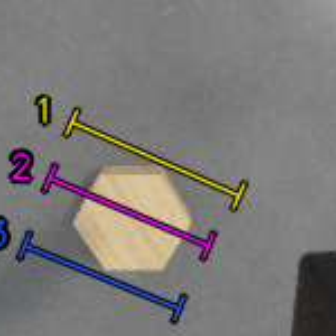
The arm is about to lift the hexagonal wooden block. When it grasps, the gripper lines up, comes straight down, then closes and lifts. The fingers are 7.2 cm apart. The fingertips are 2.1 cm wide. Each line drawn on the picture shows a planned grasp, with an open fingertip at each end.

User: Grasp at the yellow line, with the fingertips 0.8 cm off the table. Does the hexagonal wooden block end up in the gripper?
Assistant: No.
